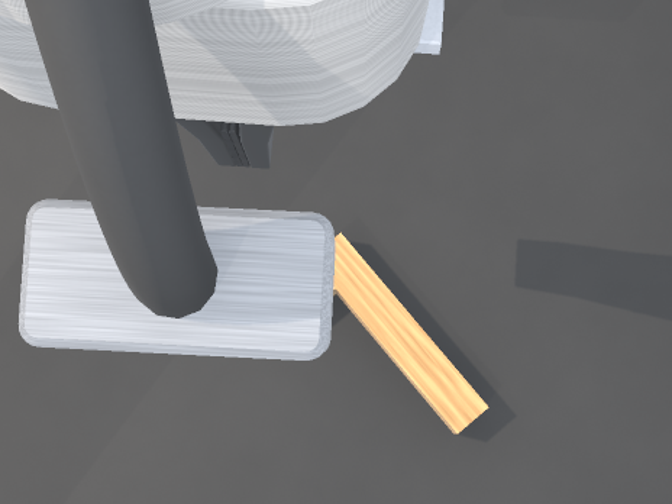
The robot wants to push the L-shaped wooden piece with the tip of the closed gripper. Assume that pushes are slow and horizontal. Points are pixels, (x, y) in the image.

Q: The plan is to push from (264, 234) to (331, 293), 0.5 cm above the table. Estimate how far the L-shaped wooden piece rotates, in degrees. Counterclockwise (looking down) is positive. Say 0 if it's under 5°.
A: 0
